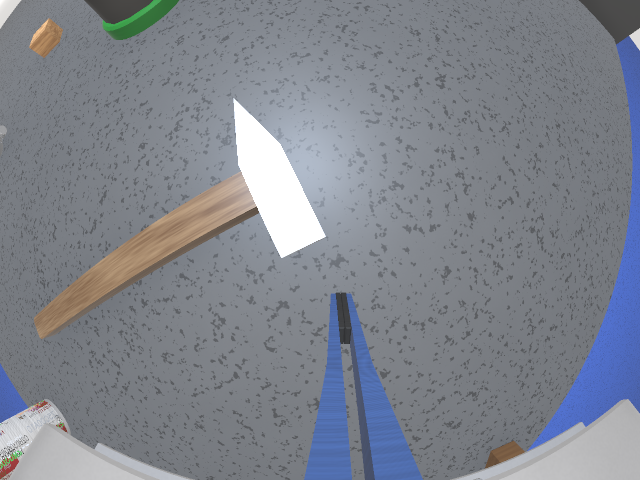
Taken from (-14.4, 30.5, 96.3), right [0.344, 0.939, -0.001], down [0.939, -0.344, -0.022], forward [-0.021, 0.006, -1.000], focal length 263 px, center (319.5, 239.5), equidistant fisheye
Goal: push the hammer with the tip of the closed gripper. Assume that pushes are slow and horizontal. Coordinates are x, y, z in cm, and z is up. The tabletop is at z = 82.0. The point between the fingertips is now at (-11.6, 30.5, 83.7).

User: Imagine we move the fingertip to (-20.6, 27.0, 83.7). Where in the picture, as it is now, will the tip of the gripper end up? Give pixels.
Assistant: (218, 157)

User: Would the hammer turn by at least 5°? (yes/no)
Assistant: yes

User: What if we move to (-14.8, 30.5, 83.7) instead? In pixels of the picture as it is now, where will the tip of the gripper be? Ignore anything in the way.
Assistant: (318, 237)

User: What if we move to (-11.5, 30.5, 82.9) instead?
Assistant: (339, 298)

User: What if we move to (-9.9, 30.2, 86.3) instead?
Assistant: (351, 352)

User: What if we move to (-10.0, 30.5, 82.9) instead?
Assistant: (349, 324)
